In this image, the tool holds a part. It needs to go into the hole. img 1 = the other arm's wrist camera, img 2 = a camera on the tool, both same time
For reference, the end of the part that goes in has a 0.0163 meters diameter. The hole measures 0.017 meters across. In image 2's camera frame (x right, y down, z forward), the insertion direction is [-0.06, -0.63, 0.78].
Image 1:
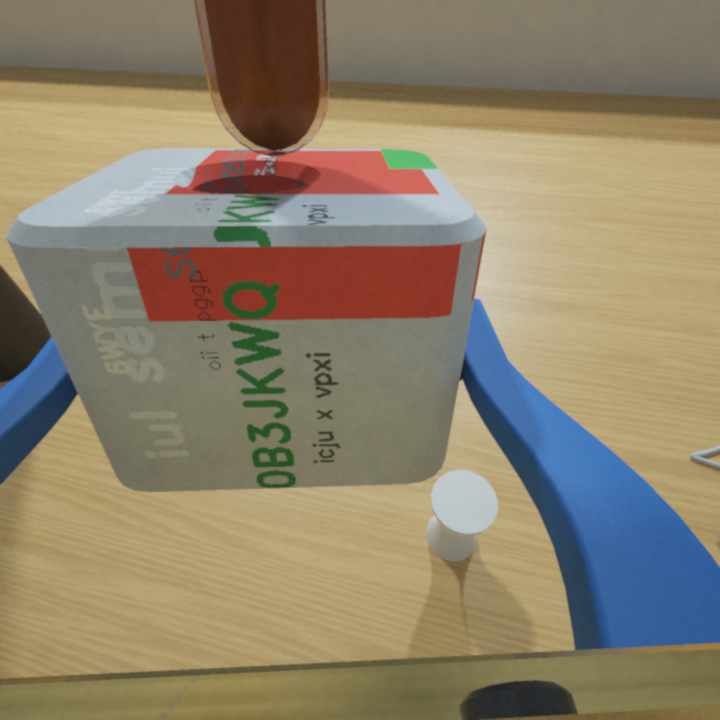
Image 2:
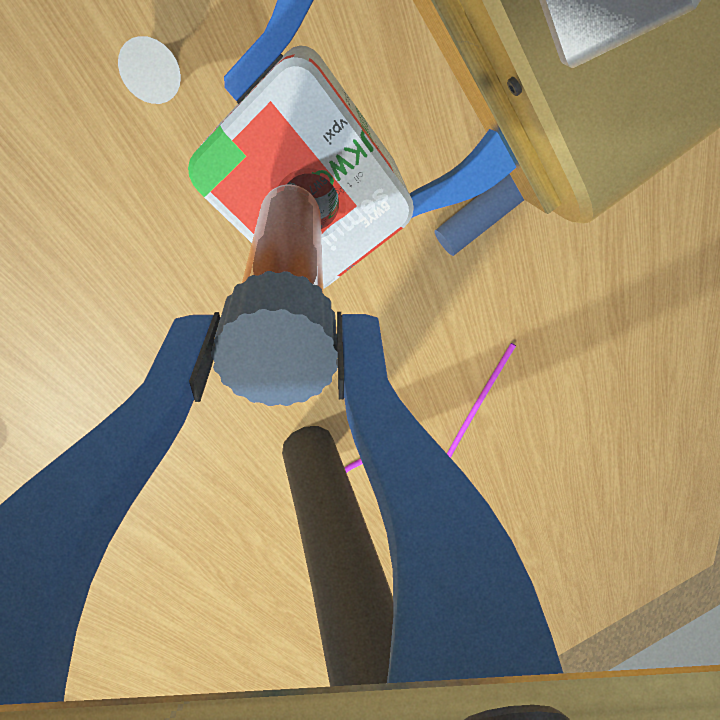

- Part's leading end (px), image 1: (277, 154)
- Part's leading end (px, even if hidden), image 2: (291, 206)

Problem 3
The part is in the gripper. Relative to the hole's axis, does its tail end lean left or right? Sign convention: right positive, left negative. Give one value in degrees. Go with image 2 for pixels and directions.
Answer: 1
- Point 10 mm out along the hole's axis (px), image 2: (309, 218)
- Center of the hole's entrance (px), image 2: (310, 205)
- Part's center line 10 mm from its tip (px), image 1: (268, 75)
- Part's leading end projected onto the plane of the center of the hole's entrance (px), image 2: (292, 203)
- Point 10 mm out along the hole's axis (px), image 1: (239, 95)
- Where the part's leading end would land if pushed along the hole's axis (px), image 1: (278, 169)

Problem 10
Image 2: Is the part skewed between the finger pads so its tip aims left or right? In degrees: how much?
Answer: 2° left
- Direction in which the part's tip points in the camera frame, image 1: [0.00, 0.81, 0.59]
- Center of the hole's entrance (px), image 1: (249, 174)
